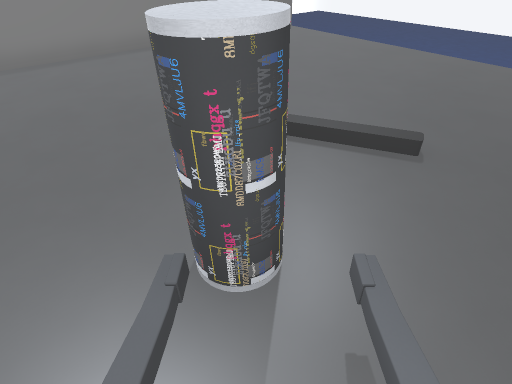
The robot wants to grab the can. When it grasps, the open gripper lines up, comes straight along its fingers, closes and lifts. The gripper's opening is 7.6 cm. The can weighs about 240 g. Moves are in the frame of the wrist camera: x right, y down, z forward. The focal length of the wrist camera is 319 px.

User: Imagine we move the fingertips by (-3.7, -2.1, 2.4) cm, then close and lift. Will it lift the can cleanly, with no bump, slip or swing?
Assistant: No.

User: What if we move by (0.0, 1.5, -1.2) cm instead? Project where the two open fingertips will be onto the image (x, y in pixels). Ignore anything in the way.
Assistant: (181, 302) and (359, 303)

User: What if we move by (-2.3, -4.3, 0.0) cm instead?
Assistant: (139, 171) and (301, 170)

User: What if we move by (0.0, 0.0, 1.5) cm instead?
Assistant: (193, 256) and (342, 256)

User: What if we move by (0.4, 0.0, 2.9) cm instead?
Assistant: (205, 251) and (342, 251)

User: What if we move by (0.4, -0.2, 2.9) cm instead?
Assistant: (206, 247) and (342, 248)
